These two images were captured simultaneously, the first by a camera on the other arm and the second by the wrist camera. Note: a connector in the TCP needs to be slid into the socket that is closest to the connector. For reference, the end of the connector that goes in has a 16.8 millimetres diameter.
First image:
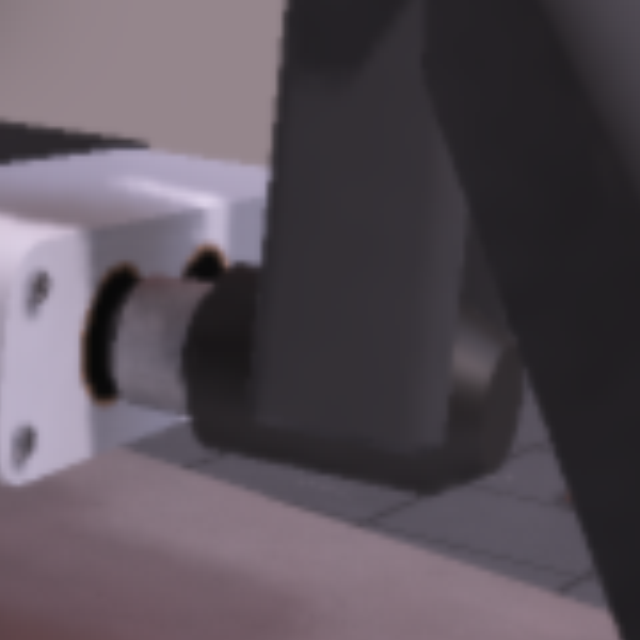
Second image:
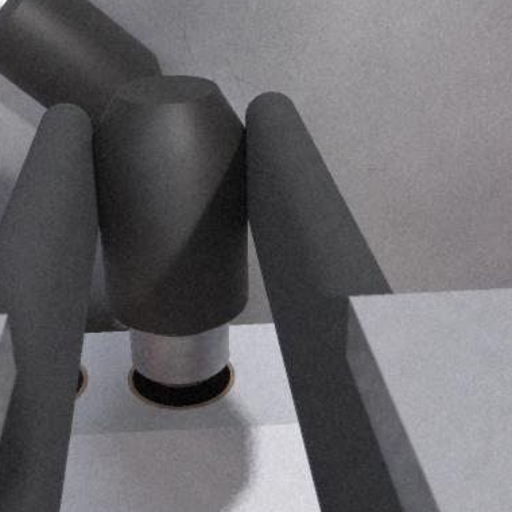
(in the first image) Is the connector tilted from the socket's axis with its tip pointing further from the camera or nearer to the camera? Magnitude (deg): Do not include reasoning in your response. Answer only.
0°
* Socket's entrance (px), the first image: (114, 334)
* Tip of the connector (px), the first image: (128, 336)
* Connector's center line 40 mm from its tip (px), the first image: (426, 394)
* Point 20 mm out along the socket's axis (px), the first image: (257, 361)
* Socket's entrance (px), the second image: (181, 375)
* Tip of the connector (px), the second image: (181, 366)
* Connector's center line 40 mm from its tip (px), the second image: (169, 148)
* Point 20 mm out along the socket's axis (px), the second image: (175, 274)
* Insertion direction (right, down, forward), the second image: [0.05, 0.91, 0.40]
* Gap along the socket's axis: 2 mm
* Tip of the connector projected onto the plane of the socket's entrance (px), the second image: (181, 376)
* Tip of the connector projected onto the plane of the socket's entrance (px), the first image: (114, 333)
